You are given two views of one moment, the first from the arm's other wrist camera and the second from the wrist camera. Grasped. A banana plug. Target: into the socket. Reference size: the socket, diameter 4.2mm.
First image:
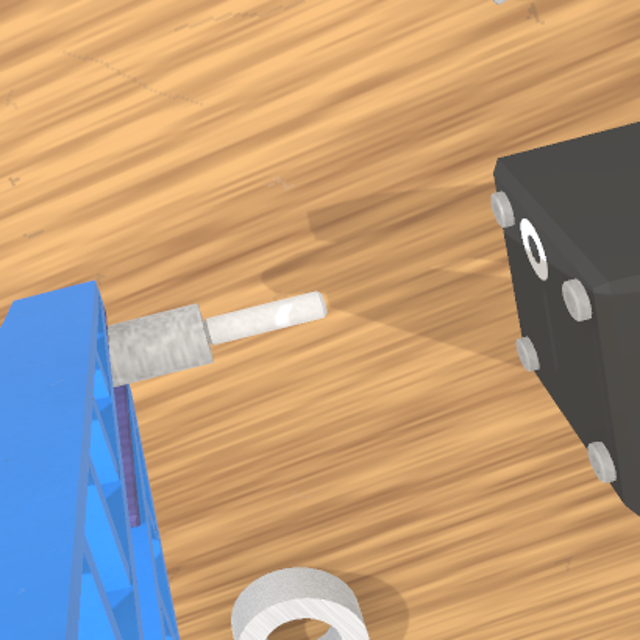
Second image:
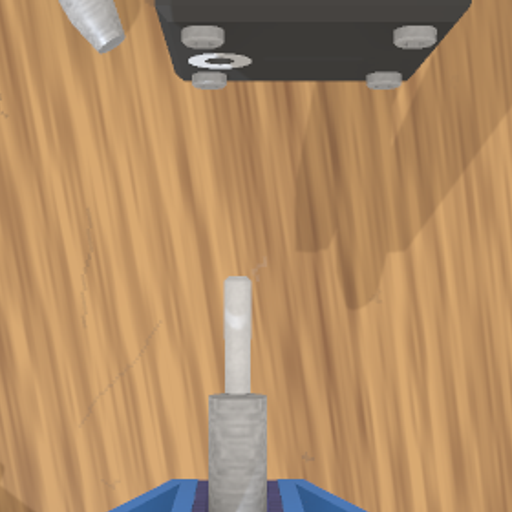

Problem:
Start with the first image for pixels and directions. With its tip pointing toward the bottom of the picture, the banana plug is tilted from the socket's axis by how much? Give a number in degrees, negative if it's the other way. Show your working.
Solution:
Tip at (324, 303)
30 mm back along its center line: (128, 352)
If it were straight, that would be at (128, 352)
The difference has a component of 0.0 px toward the top of the picture
At about 6.85 px/mm, that's 0.0 / 6.85 = 0.0 mm
Its back end leans asin(0.0 / 30) = 0° that way
Final answer: 0

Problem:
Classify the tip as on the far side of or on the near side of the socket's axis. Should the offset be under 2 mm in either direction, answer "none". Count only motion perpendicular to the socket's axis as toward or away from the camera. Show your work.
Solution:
The first image: tip at (324, 303), socket at (534, 249)
The second image: tip at (237, 276), socket at (219, 61)
Let g be the gap along the axis, d the offset away from the first image's camera, and s the offset downward in the first image
s ≈ 0.3 mm
In the first image it looks 29.9 mm out along the axis: 0.97 g + 0.25 d = 29.9
In the second image it looks 2.6 mm across the axis (right is positive): 0.57 d + 0.82 s = 2.6
Solving: g = 29.8 mm, d = 4.1 mm
Final answer: Far side

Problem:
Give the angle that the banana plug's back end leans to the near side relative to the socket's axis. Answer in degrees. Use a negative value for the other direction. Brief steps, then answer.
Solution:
If it were straight, the banana plug would be seen about 86° from end-on
It's seen about 86° from end-on
Its back end leans 86 - 86 = 0°
Final answer: 0
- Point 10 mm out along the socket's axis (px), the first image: (463, 266)
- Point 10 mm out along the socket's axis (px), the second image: (220, 135)
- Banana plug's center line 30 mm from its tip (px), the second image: (237, 473)
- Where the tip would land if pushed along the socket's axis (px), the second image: (237, 66)
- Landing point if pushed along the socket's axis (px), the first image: (527, 252)
